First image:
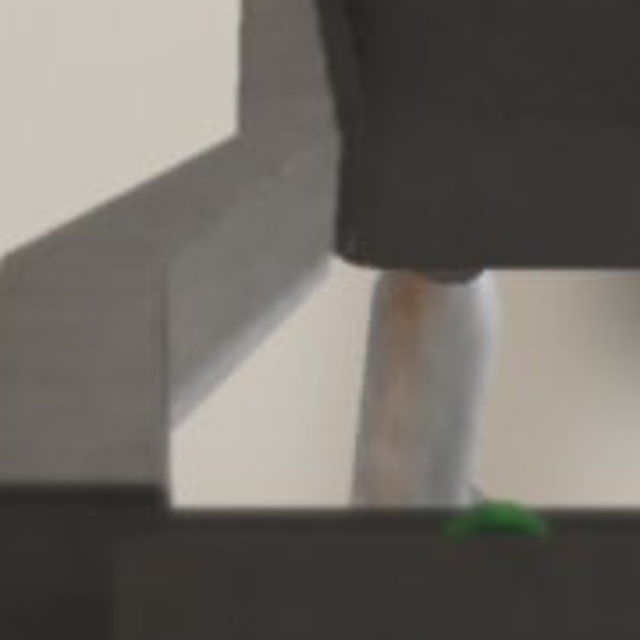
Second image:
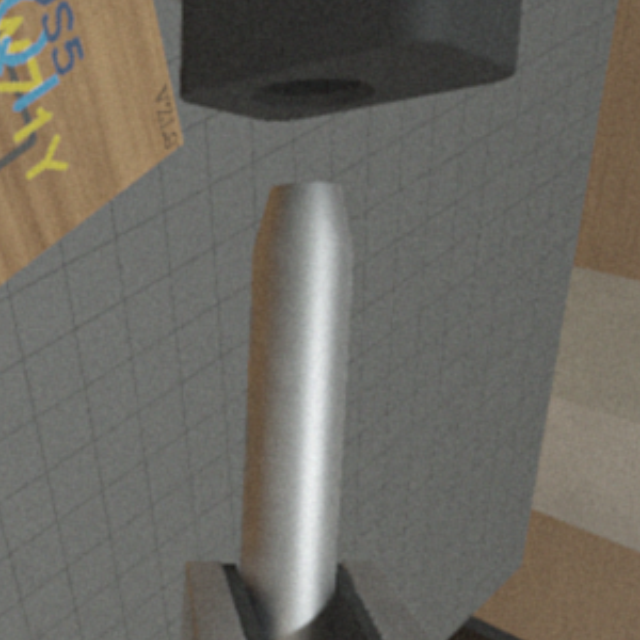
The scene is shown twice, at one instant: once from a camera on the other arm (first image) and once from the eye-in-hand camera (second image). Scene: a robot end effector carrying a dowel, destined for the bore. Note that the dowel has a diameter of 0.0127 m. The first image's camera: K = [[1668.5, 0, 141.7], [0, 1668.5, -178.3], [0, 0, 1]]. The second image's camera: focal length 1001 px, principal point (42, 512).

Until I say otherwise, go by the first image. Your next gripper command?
It's lined up and straight, so guide it straight in.
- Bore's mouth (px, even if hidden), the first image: (457, 166)
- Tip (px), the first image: (444, 249)
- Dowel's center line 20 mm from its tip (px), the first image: (425, 383)
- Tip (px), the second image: (305, 187)
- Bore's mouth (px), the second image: (309, 94)
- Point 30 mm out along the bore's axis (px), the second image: (298, 336)
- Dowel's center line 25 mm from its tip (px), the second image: (295, 384)
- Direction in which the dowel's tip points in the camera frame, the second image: [0.01, -0.99, -0.16]
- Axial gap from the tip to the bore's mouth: 11.3 mm
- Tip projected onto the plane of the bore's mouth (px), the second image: (309, 95)
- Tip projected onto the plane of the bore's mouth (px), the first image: (456, 166)
